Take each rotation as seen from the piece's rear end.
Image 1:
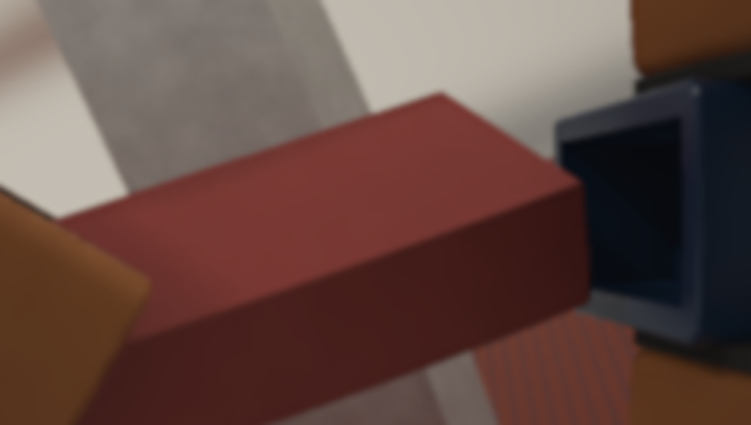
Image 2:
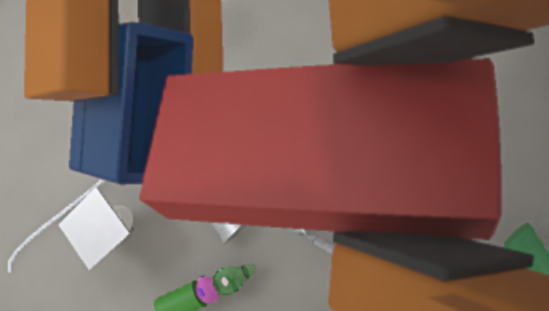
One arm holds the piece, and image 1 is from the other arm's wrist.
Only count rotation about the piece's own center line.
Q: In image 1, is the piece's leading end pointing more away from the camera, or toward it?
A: Away
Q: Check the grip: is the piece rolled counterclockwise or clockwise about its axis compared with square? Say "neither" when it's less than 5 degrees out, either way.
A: Clockwise
